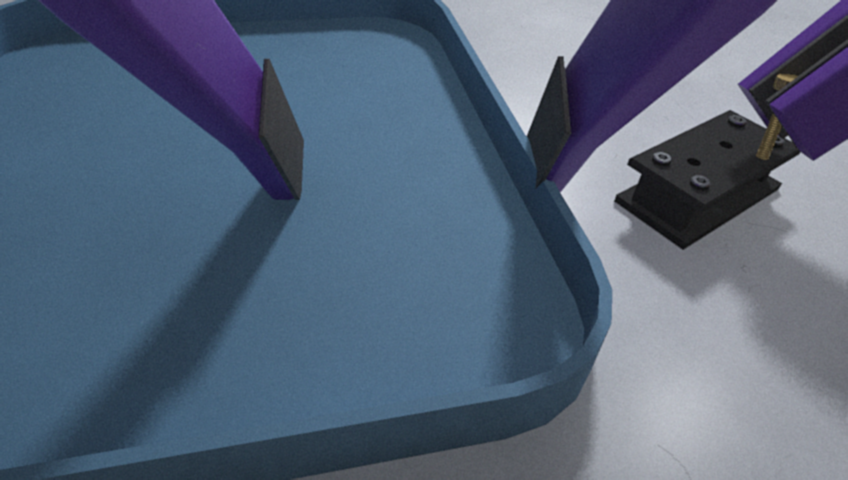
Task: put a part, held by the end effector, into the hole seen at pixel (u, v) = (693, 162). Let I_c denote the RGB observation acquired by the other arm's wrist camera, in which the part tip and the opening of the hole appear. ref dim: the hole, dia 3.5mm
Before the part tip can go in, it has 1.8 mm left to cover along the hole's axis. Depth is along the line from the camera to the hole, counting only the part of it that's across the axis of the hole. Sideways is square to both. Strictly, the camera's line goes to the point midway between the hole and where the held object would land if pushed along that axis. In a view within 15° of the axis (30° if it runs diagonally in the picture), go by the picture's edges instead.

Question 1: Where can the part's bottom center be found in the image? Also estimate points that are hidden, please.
(762, 157)
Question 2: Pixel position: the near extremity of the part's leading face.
(761, 159)
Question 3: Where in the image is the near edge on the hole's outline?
(691, 165)
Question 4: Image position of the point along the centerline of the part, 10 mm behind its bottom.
(777, 119)
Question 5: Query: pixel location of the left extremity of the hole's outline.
(686, 159)
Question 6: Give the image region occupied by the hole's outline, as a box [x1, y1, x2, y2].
[686, 157, 701, 166]
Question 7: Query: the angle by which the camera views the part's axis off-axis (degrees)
71
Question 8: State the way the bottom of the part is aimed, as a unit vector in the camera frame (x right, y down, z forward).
[-0.07, 0.84, 0.53]
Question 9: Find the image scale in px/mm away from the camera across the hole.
2.2
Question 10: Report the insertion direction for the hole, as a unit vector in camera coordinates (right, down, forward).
[-0.05, 0.72, 0.69]
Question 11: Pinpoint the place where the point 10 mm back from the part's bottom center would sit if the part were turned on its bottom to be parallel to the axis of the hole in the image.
(780, 122)
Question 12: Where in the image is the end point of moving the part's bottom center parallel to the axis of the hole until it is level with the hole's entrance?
(758, 163)
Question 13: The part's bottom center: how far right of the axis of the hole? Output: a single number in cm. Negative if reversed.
1.37
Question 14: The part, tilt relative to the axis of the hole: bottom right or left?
right
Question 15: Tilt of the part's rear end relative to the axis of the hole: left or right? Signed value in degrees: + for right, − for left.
-5
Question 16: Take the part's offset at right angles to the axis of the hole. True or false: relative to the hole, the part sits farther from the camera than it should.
True
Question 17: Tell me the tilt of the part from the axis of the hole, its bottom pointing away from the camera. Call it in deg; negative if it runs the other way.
-10
